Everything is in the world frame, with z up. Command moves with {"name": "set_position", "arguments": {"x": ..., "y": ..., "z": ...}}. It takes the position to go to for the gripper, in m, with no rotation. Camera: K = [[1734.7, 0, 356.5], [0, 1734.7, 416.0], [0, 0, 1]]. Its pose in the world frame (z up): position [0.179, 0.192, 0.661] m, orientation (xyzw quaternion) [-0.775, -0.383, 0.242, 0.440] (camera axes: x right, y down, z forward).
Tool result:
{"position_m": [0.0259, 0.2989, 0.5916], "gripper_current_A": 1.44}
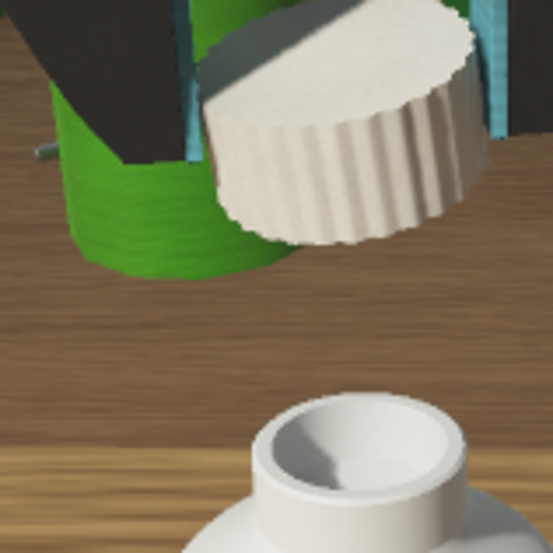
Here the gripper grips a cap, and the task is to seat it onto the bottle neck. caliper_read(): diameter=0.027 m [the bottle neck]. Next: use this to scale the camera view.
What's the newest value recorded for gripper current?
1.44 A
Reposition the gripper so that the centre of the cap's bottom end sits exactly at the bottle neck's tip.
{"name": "set_position", "arguments": {"x": 0.0272, "y": 0.2973, "z": 0.5560}}
